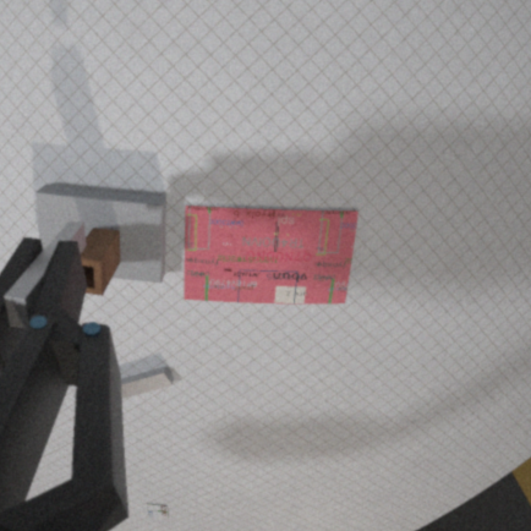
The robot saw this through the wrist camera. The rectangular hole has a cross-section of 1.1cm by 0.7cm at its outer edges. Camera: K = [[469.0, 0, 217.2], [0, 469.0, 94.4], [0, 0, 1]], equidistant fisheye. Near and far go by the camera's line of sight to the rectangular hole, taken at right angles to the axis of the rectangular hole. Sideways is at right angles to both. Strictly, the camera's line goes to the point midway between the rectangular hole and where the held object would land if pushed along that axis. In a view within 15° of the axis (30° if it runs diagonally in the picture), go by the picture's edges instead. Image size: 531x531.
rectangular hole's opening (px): (86, 277)
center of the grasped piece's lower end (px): (77, 233)
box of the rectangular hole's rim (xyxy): [77, 264, 94, 289]
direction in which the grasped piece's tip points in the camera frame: [0.00, -0.09, 1.00]
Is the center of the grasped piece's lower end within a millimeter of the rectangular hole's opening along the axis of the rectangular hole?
yes
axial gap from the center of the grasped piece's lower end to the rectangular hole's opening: 0 mm
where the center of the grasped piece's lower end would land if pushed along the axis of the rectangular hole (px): (78, 232)
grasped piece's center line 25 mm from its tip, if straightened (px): (56, 259)
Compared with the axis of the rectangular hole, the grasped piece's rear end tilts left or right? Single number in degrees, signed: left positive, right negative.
-1
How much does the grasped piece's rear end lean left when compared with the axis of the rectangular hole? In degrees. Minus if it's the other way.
-1
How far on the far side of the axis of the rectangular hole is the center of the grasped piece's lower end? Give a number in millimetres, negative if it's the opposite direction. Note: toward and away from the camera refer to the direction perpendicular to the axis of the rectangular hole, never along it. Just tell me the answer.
-16
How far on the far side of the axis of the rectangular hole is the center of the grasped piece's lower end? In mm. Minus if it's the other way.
-16
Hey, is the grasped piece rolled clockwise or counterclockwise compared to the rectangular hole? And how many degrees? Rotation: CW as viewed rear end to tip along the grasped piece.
3 degrees counterclockwise
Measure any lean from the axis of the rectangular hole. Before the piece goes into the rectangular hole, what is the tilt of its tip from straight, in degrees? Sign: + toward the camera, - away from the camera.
-3°
